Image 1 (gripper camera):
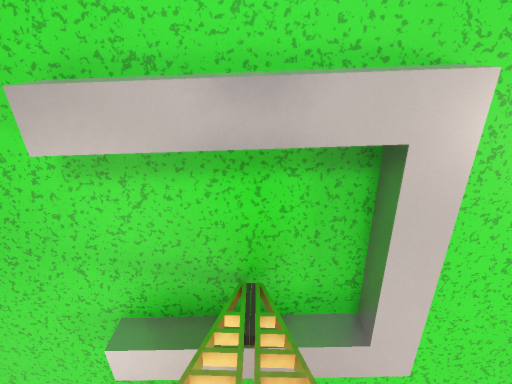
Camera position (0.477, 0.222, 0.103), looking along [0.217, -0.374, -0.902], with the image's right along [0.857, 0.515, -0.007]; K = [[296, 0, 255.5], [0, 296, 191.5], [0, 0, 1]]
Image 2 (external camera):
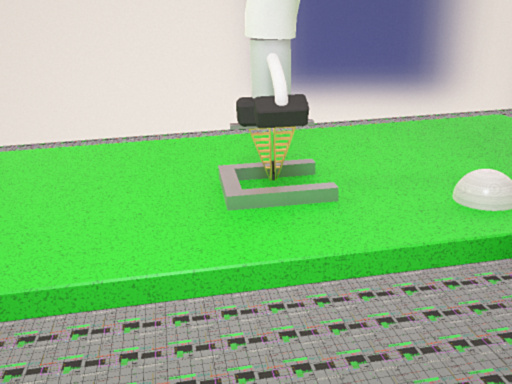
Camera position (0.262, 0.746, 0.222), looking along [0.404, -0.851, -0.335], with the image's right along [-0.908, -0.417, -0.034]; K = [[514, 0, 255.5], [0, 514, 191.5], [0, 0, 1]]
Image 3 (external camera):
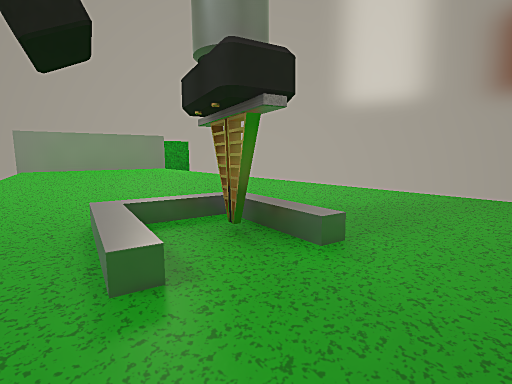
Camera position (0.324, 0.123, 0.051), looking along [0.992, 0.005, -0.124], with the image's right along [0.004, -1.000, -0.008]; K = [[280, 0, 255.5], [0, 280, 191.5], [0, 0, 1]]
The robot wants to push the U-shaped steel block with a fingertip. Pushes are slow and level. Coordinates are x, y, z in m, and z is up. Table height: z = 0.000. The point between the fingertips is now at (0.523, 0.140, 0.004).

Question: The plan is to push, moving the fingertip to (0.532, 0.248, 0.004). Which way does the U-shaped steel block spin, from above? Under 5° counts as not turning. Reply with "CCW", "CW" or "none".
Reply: none
